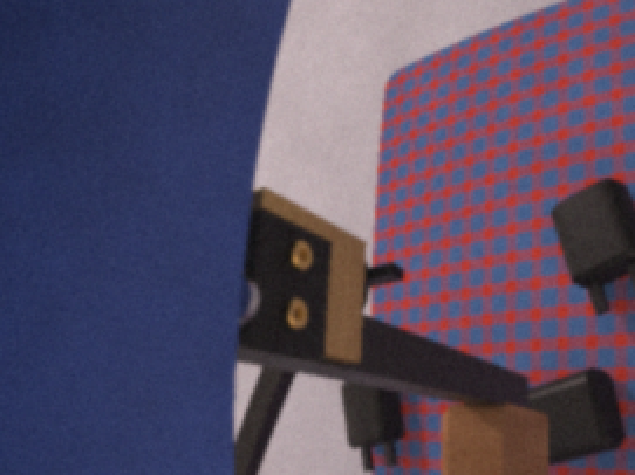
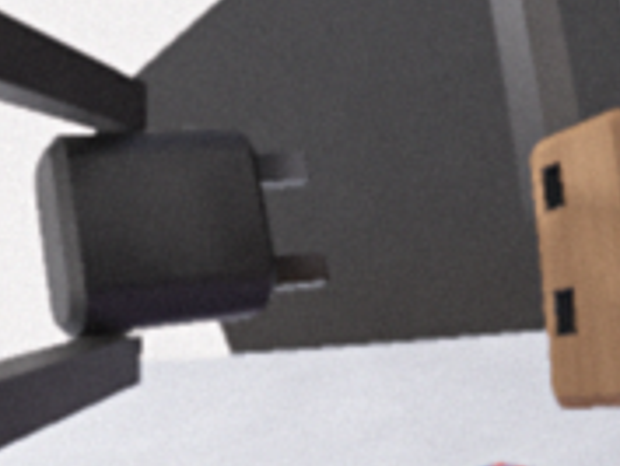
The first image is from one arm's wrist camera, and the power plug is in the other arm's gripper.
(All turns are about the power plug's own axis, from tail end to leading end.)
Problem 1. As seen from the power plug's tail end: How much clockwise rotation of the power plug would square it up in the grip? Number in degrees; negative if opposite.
+15
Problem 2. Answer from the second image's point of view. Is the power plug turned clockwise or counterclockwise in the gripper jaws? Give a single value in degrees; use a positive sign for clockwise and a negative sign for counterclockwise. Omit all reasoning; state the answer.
-15
